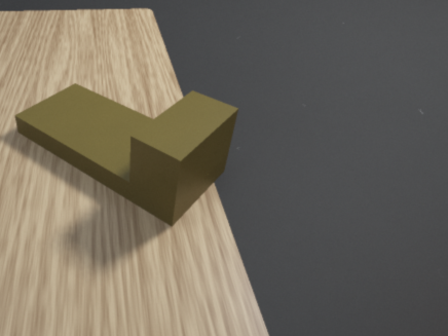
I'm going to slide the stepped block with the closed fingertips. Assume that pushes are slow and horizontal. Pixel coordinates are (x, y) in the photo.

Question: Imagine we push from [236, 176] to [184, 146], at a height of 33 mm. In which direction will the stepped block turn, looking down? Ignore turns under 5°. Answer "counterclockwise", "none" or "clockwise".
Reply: none

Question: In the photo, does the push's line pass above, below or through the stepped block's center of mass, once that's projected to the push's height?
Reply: Through it

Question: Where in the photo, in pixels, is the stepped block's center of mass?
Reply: [135, 143]

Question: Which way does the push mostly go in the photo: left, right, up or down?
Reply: left
